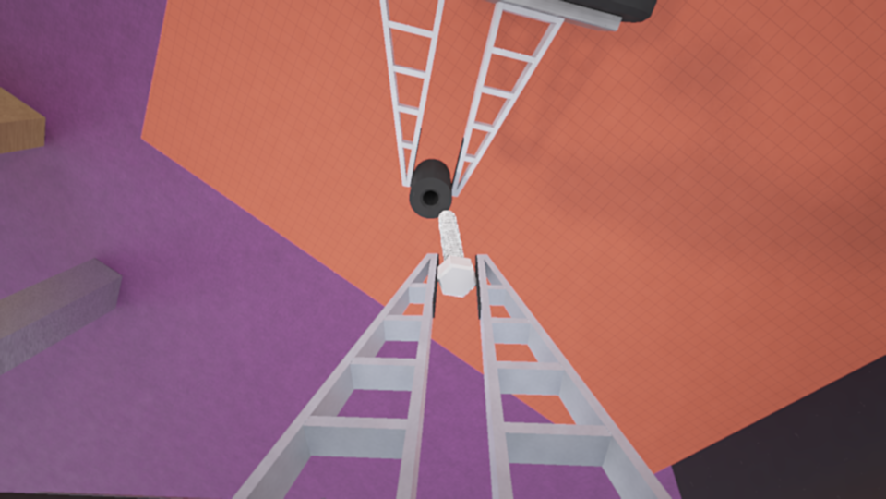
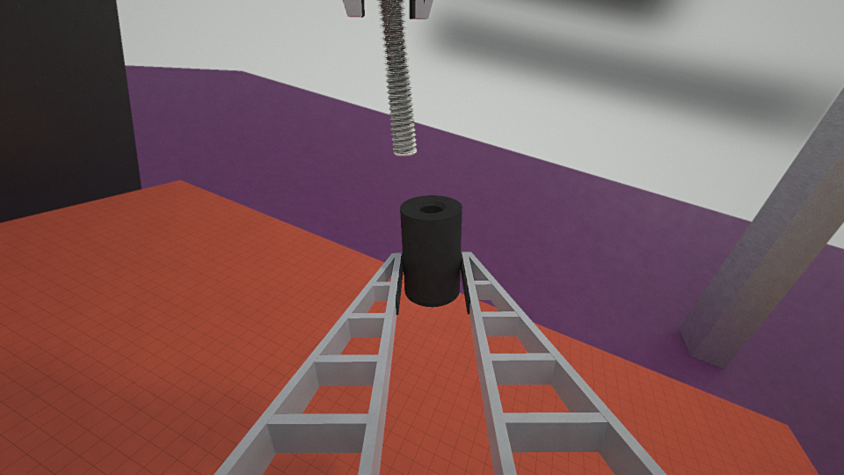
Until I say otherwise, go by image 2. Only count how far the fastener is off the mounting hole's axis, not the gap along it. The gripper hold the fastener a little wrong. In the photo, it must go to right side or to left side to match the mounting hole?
Right side
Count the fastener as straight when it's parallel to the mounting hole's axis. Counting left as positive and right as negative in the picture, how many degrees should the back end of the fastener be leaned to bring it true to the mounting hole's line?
-3°
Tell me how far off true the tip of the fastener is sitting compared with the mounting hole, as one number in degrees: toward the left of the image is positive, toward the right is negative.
-3°
